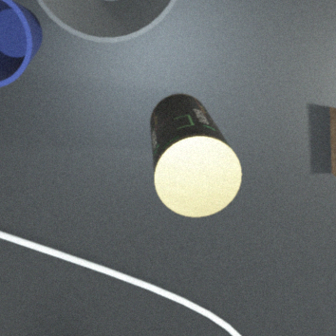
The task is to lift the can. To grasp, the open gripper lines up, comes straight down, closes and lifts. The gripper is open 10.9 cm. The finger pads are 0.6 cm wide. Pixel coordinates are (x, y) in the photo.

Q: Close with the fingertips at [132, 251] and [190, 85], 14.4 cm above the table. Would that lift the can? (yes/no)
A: no
